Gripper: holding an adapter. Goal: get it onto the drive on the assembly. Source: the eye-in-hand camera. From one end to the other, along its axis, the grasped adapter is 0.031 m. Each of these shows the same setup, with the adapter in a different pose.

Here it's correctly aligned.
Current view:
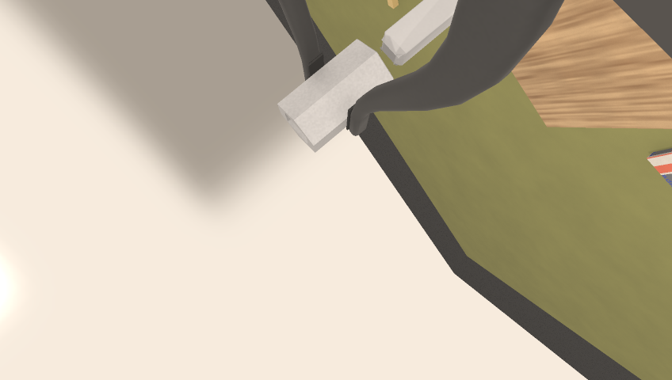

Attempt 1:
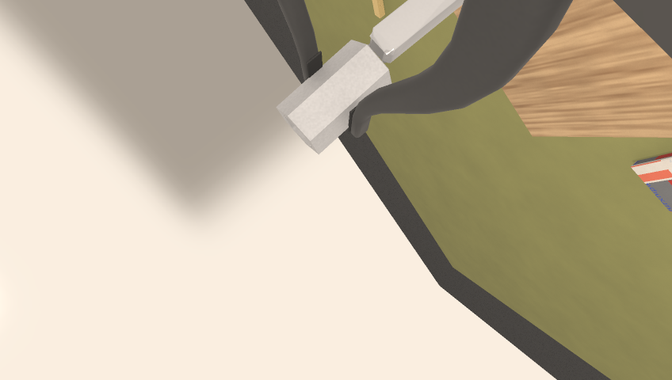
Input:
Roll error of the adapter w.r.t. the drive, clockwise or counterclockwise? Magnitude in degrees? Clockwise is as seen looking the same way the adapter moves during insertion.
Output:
counterclockwise, 17.8°
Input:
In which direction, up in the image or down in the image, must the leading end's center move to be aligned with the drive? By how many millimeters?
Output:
up, 2 mm
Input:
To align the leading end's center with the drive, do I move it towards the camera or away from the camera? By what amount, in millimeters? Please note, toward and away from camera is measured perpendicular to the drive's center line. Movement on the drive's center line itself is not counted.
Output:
towards, 2 mm
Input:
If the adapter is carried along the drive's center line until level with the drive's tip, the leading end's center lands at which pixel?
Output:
(379, 57)
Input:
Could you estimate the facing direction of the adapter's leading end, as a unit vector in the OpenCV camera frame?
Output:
[0.73, -0.68, 0.07]

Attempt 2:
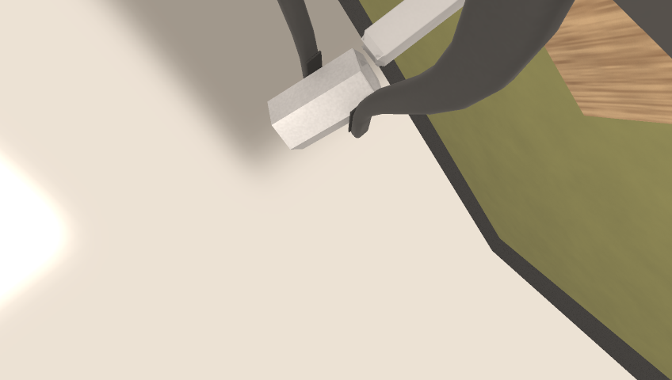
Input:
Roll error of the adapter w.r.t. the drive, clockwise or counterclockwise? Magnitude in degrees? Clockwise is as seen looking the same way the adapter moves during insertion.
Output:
0.0°
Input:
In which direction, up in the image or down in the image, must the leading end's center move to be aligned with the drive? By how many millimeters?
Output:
up, 5 mm
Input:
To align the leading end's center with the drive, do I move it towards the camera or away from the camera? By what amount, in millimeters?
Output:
towards, 2 mm
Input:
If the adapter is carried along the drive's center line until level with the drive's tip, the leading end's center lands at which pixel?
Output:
(378, 68)
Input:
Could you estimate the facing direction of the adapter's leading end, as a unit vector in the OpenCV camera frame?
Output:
[0.83, -0.43, -0.35]

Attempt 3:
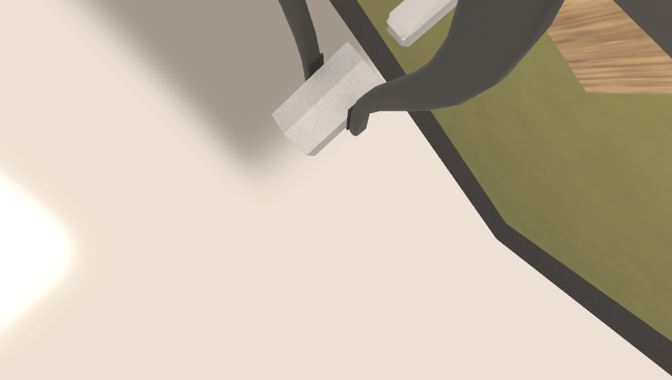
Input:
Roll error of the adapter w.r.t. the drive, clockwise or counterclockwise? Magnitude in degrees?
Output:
0.0°
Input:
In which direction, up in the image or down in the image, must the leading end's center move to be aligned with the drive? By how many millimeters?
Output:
up, 2 mm
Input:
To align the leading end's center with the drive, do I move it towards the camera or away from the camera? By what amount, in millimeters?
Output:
away, 3 mm
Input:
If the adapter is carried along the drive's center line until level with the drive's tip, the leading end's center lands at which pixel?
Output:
(400, 38)
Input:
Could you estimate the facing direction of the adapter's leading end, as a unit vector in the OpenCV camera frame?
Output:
[0.73, -0.65, -0.20]

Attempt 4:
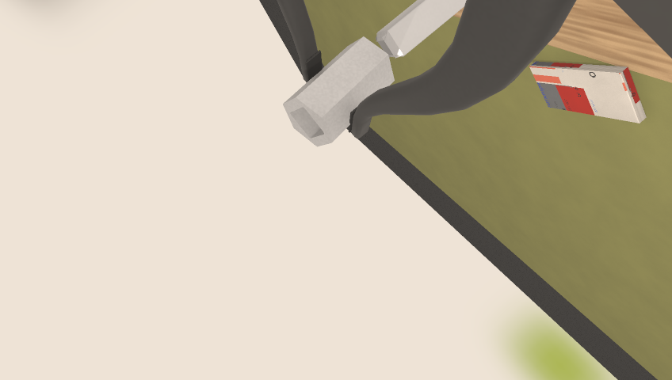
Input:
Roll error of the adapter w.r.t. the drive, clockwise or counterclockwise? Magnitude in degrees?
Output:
counterclockwise, 3.7°
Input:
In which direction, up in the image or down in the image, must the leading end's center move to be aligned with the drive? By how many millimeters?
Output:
up, 1 mm
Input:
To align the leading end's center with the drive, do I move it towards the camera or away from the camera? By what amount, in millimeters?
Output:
towards, 1 mm
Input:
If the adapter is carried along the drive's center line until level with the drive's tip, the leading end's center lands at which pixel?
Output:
(385, 50)
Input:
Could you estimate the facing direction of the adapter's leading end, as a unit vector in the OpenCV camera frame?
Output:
[0.64, -0.67, 0.38]

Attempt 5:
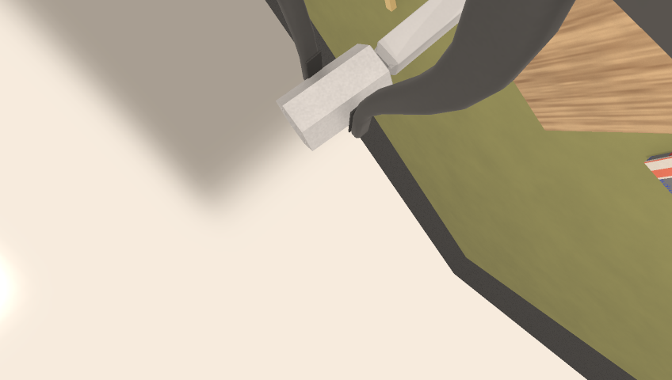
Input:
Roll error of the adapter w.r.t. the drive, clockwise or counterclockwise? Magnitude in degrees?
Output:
counterclockwise, 27.6°
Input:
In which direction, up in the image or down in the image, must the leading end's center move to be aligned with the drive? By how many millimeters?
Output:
0 mm
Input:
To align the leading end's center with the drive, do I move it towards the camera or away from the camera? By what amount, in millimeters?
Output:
0 mm
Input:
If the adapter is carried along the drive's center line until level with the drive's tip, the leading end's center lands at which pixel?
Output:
(382, 63)
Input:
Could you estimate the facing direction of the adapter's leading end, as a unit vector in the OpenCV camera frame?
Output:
[0.81, -0.58, 0.08]

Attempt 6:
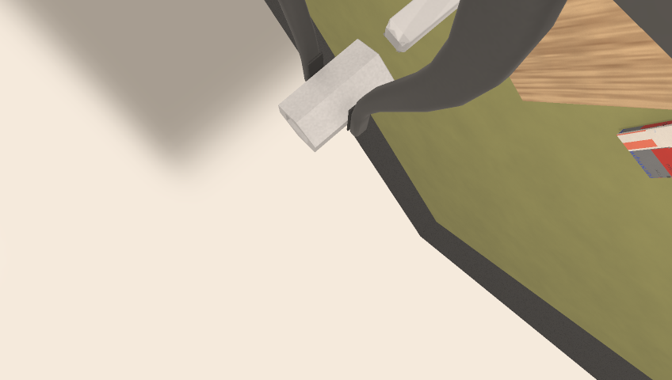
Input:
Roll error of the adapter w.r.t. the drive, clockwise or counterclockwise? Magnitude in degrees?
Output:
counterclockwise, 0.7°
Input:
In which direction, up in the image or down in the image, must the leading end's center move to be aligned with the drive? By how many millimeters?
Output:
up, 2 mm
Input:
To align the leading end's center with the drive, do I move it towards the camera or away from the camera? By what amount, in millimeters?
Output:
away, 1 mm
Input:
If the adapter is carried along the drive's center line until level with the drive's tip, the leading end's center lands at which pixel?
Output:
(397, 44)
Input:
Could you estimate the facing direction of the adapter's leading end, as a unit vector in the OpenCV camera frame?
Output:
[0.75, -0.65, 0.09]

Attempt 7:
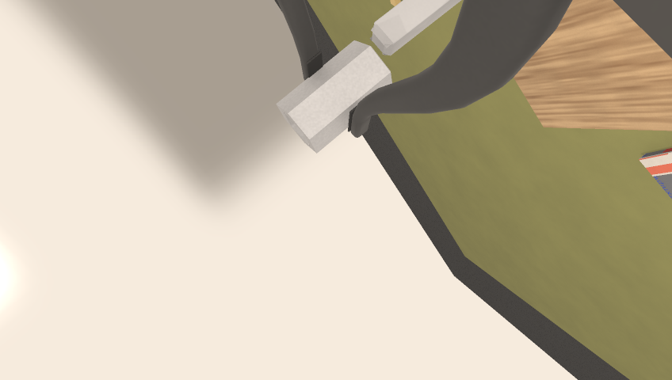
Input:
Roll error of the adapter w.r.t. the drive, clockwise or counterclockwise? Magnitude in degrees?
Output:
counterclockwise, 16.5°
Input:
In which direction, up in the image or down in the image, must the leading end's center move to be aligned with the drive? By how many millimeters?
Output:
up, 5 mm
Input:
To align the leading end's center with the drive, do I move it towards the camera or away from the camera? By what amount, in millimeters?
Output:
away, 7 mm
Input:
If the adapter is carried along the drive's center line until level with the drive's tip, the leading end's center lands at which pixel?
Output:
(393, 50)
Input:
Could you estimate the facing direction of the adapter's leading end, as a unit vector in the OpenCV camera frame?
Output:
[0.76, -0.64, 0.09]
